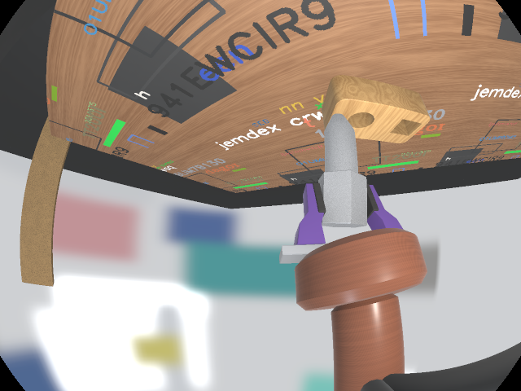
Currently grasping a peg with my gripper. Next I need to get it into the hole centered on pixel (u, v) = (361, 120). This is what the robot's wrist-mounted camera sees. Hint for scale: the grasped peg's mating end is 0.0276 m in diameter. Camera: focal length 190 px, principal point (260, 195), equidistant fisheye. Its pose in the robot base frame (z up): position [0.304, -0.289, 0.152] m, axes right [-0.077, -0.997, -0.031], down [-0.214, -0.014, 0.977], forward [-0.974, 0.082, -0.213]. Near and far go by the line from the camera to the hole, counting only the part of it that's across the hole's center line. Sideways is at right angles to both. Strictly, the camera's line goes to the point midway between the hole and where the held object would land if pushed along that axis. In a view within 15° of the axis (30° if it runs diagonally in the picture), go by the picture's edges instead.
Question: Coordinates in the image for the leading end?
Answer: (338, 117)
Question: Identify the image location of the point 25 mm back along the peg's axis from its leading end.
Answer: (340, 140)
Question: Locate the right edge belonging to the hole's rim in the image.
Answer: (374, 118)
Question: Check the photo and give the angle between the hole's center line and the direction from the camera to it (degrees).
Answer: 57
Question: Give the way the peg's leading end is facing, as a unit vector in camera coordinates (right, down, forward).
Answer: [0.10, -0.97, 0.21]
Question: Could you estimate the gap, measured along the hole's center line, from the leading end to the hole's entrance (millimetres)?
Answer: 3
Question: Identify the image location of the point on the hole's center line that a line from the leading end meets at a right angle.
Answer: (361, 123)
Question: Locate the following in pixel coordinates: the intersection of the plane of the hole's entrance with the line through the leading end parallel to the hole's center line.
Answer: (337, 114)
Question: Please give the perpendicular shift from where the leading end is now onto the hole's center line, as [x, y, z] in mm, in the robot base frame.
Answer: [-4.9, -26.4, 0.0]
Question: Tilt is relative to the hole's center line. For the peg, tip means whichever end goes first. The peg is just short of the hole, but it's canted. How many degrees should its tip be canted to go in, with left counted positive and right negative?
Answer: +4°
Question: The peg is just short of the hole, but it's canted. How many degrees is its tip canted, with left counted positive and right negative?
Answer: -4°
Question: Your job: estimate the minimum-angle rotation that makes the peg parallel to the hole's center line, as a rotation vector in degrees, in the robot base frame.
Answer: [4, 0, 0]
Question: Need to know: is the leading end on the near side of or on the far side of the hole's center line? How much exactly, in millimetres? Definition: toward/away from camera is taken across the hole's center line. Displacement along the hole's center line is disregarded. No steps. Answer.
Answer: 16 mm to the near side
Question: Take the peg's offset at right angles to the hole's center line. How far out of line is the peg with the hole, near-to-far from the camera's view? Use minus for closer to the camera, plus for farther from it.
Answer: -16 mm
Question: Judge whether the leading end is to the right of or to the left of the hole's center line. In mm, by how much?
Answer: 22 mm left
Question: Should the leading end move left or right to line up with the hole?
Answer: right
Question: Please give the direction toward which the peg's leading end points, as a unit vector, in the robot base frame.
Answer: [0.00, -0.07, -1.00]
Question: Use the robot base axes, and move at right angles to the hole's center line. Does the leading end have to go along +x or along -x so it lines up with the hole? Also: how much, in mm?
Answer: 5 mm -x
